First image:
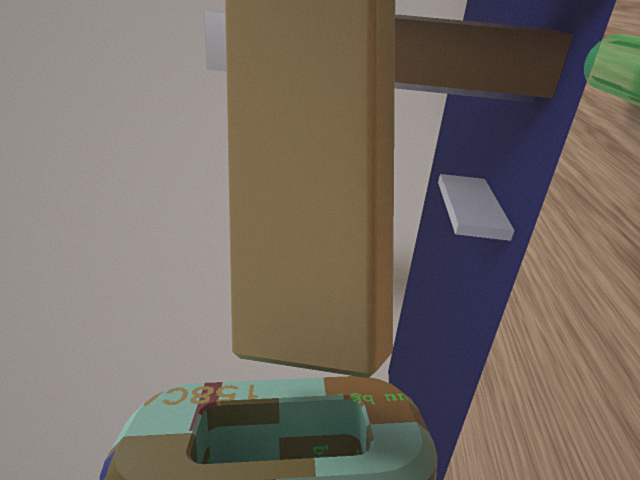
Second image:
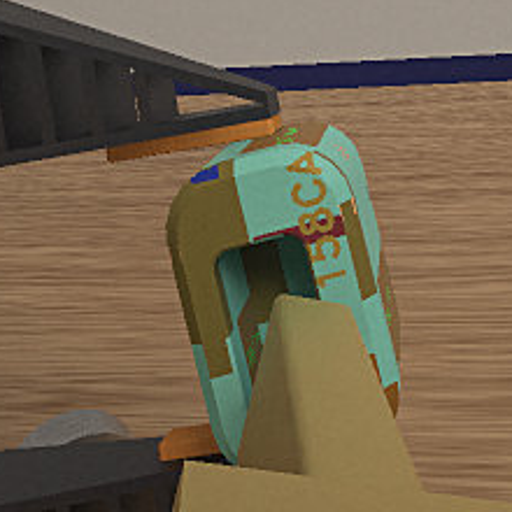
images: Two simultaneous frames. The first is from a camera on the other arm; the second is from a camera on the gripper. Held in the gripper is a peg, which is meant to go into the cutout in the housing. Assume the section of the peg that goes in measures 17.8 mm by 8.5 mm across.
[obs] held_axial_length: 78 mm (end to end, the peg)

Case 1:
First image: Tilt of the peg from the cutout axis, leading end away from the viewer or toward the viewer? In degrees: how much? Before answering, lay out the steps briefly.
If it were straight, the peg would be seen about 62° from end-on
It's seen about 71° from end-on
Its rear end leans 71 - 62 = 9° away from the viewer, so its leading end points toward the viewer
Answer: 9° toward
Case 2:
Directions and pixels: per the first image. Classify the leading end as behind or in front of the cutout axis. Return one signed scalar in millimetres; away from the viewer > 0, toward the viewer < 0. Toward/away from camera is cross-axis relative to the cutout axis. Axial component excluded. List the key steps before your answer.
The first image: leading end at (312, 358), cutout at (281, 425)
The second image: leading end at (294, 380), cutout at (275, 329)
Let g be the gap along the axis, d the offset away from the first image's camera, and s the offset to the right in the first image
s ≈ 3.8 mm
In the first image it looks 7.1 mm out along the axis: 0.81 g + 0.59 d - 0.02 s = 7.1
In the second image it looks 3.8 mm across the axis (right is positive): 0.83 d + 0.56 s = 3.8
Solving: g = 7.4 mm, d = 2.0 mm
Answer: +2.0
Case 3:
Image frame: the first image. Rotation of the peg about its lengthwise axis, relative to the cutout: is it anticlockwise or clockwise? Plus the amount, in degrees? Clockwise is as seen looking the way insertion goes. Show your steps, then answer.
Across its leading end, its midline runs from (254, 350) to (377, 367)
Matched to the cutout, that would run from (243, 360) to (378, 356)
So it's rolled about 27° clockwise
Answer: 27° clockwise
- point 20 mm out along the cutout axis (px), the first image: (276, 262)
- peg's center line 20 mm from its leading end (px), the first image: (311, 189)
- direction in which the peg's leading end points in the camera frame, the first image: [0.00, 1.00, 0.07]
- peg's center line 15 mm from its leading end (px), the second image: (304, 436)
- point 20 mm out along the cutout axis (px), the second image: (249, 398)
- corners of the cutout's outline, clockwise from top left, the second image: (209, 256), (300, 232), (342, 401), (250, 427)
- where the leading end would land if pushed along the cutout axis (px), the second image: (301, 356)
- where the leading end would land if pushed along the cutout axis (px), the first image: (313, 413)
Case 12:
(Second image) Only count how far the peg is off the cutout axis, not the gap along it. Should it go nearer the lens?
Yes
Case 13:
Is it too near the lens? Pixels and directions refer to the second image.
No
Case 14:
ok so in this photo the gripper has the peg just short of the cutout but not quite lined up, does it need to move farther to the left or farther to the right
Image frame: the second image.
farther to the left
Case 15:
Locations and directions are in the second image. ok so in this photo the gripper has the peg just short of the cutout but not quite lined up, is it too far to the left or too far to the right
too far to the right
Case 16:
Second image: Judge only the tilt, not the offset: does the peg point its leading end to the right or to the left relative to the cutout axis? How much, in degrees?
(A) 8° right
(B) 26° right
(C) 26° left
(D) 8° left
D
